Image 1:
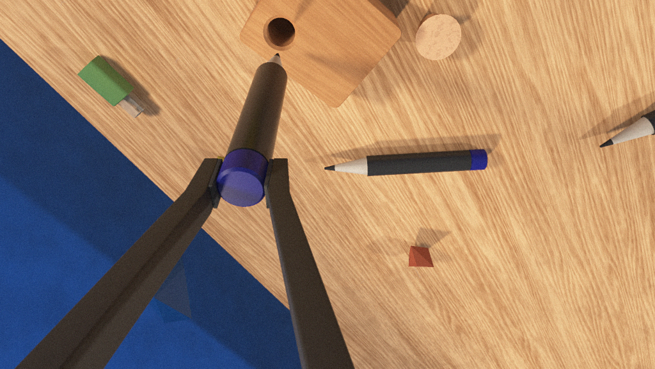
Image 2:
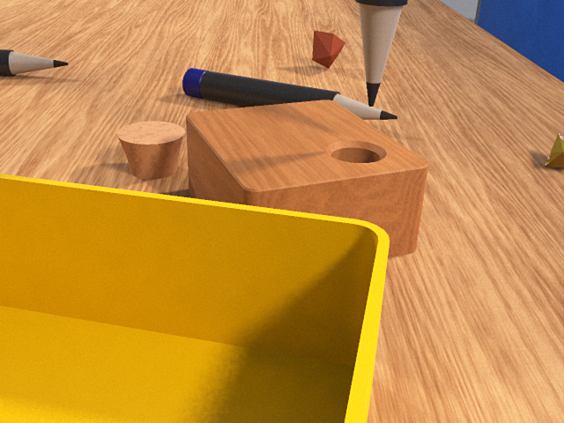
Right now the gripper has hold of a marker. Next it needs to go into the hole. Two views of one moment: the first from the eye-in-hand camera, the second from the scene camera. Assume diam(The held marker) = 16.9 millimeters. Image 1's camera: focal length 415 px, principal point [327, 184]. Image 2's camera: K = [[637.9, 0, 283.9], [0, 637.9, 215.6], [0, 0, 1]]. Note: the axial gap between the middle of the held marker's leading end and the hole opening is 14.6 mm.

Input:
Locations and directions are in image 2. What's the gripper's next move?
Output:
Shift the marker 4 mm left and 7 mm closer to the camera. Then guide it straight in.
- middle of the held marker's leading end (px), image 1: [277, 54]
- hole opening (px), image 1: [280, 33]
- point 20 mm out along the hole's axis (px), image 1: [277, 44]
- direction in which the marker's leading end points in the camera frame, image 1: [0.00, -0.60, 0.80]
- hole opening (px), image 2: [356, 151]
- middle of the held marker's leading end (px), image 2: [371, 105]
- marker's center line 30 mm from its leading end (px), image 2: [379, 16]
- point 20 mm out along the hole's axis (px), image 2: [361, 95]
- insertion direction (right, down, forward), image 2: [-0.03, 0.89, 0.46]
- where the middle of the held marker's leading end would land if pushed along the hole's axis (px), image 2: [367, 145]
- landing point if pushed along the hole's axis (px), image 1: [279, 46]
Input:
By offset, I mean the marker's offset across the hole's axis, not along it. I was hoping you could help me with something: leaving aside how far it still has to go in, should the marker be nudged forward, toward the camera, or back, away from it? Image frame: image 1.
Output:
forward
